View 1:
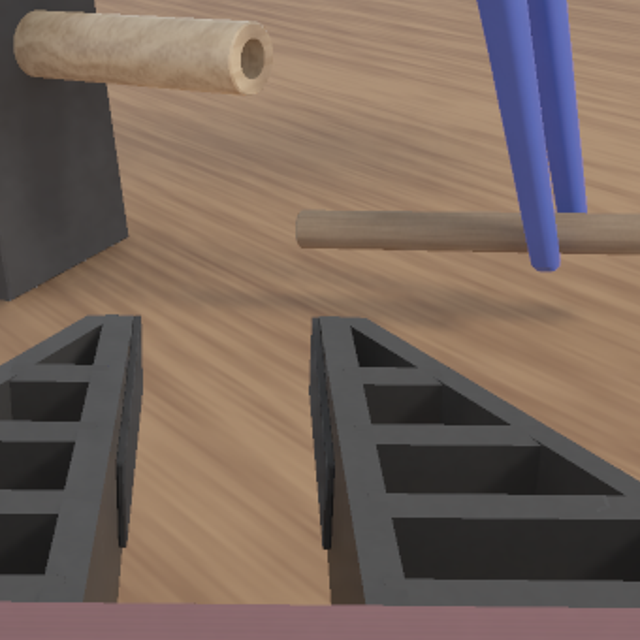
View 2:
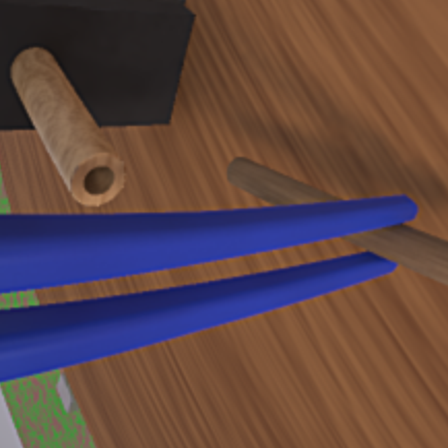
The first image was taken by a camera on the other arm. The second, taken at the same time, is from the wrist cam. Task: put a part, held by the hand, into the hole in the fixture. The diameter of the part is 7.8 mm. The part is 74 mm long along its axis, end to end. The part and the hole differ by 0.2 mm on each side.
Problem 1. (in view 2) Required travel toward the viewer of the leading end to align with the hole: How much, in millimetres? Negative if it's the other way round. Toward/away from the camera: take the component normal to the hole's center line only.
22.7
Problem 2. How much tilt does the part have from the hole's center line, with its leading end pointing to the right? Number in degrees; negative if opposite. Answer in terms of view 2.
-11
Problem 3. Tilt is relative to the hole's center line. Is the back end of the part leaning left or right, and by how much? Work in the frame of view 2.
Right, 11°
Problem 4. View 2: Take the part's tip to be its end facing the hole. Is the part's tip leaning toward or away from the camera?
It's leaning away from the camera.
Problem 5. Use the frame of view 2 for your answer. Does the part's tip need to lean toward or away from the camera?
It needs to lean toward the camera.
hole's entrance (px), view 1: [252, 58]
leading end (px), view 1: [300, 229]
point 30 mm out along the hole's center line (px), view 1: [384, 68]
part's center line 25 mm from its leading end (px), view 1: [420, 231]
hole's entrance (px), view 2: [99, 180]
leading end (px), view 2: [238, 170]
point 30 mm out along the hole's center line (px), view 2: [154, 262]
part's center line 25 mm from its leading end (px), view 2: [299, 199]
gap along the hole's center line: 5.4 mm
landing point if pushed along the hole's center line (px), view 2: [227, 159]
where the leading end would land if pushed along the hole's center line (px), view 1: [279, 225]
